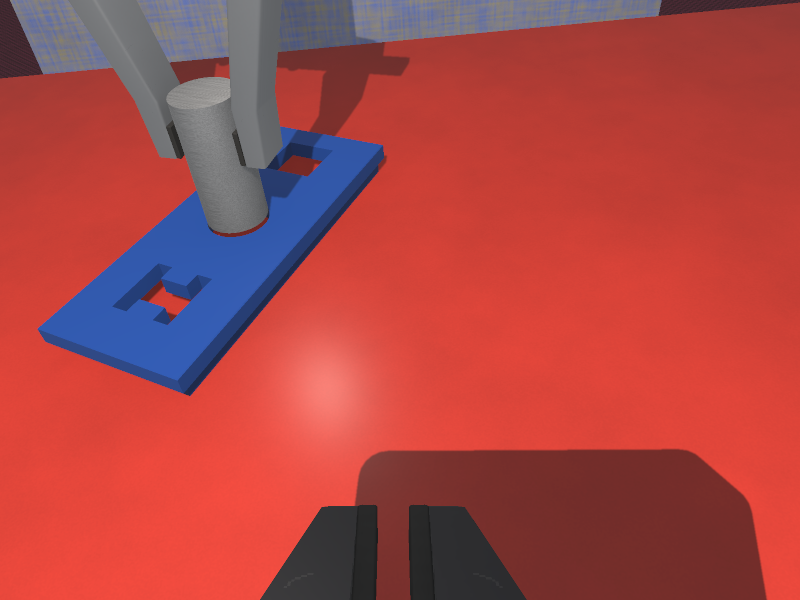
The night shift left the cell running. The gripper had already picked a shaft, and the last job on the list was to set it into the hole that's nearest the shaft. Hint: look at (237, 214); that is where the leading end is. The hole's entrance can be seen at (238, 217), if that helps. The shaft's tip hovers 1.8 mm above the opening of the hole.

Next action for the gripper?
It's lined up and straight, so guide it straight in.
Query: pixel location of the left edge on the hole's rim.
(207, 225)
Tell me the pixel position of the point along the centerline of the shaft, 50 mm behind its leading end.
(207, 111)
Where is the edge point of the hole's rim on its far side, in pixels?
(234, 201)
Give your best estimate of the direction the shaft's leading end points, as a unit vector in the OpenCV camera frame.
[0.08, 0.73, 0.68]
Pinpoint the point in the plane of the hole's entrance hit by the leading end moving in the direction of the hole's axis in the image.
(238, 217)
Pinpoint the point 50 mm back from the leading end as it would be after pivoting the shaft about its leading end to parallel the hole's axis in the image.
(208, 111)
